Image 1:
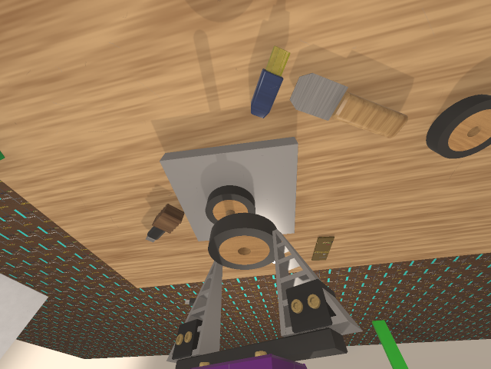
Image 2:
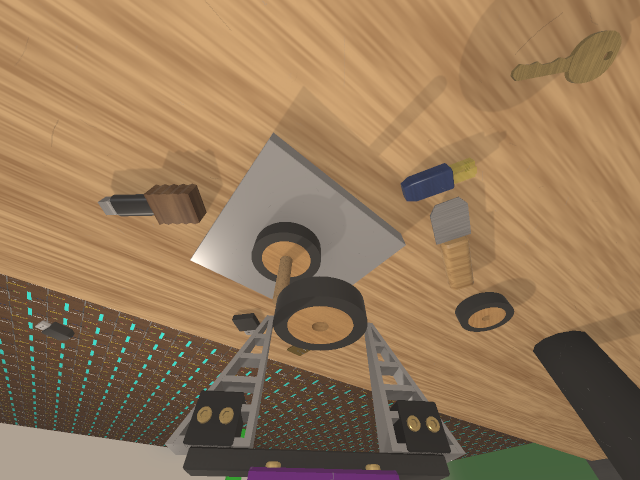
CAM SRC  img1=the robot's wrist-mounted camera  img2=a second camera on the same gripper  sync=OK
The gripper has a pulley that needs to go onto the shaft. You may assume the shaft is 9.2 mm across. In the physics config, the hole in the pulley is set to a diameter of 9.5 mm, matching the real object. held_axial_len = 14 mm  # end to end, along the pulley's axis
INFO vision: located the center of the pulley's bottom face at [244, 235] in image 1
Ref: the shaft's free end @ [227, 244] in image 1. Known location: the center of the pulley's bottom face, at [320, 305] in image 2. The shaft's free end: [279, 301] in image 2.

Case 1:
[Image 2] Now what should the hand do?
Shift the pulley 25.0 mm left and 6.3 mm away from the camera. Then slide it straight on.
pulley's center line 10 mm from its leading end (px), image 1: [244, 246]
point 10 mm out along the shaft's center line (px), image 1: [226, 255]
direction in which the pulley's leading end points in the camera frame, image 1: [0.00, -0.61, 0.79]
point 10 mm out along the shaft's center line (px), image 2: [277, 315]
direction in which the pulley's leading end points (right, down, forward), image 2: [0.00, -0.61, 0.79]
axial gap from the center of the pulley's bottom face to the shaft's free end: 5.8 mm
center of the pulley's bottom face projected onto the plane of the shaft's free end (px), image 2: [320, 297]
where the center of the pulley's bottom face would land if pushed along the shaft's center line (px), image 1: [244, 229]
